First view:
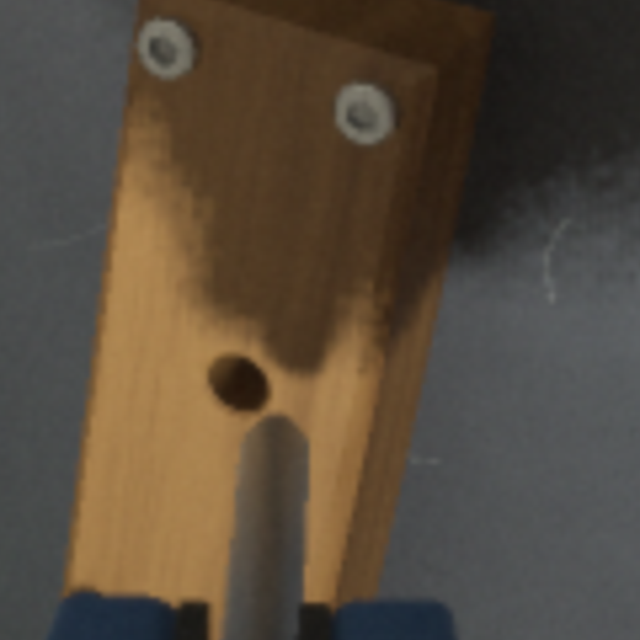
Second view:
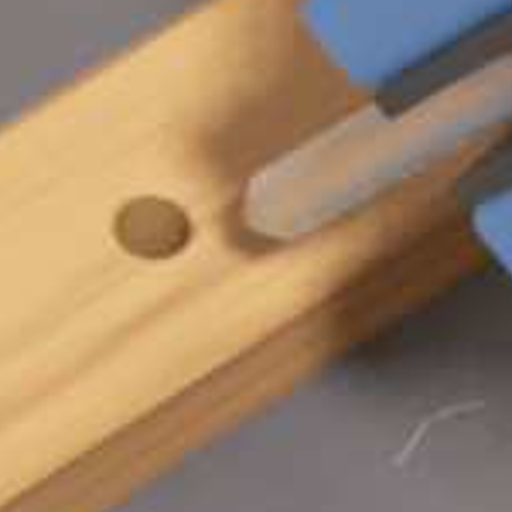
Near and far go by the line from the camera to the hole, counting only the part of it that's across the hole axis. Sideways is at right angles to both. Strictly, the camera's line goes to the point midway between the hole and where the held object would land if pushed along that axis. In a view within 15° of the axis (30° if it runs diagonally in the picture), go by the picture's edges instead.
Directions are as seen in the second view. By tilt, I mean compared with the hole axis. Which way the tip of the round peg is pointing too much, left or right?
It points too much to the left.
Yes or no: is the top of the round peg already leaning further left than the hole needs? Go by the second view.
no
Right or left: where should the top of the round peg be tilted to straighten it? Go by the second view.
left
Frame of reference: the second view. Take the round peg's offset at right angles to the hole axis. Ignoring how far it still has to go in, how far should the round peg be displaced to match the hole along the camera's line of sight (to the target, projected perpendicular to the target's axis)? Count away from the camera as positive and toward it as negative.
+2 mm
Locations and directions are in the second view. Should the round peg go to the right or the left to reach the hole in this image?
The left
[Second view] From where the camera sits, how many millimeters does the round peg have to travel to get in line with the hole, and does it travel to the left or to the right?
9 mm, to the left
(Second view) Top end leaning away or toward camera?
toward
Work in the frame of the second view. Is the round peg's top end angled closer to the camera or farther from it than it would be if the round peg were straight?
It's angled closer to the camera.
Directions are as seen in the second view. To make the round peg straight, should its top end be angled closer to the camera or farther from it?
It should be angled farther from the camera.
